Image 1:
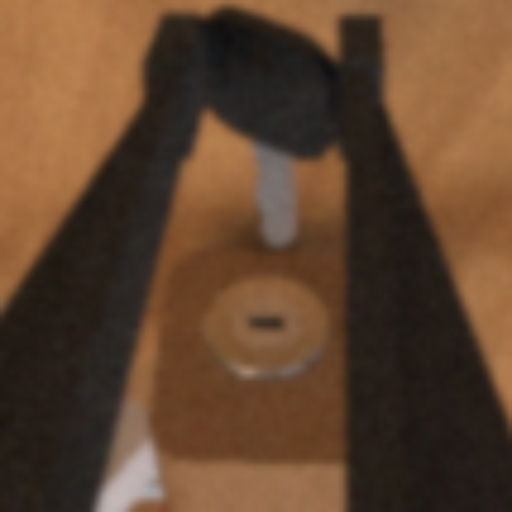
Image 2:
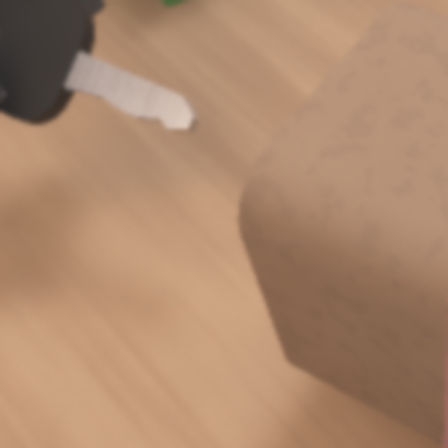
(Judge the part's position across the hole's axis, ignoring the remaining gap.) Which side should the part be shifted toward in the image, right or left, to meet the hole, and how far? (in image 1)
Left, 2.3 mm
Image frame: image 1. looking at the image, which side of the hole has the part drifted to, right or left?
right
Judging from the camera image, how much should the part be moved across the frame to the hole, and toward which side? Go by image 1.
2.3 mm toward the left
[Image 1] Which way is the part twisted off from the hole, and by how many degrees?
Clockwise, 30°
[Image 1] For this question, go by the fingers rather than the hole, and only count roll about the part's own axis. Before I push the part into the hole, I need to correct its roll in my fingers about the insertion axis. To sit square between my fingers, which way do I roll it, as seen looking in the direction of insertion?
Counterclockwise
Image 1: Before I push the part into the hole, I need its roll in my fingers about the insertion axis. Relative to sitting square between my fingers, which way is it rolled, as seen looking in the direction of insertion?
Clockwise
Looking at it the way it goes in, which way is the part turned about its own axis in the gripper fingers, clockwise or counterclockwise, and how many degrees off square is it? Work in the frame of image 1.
30° clockwise
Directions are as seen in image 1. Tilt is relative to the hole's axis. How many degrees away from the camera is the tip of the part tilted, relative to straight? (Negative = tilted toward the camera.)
2°
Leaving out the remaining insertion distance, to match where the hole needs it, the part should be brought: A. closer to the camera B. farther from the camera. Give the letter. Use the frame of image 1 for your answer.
B
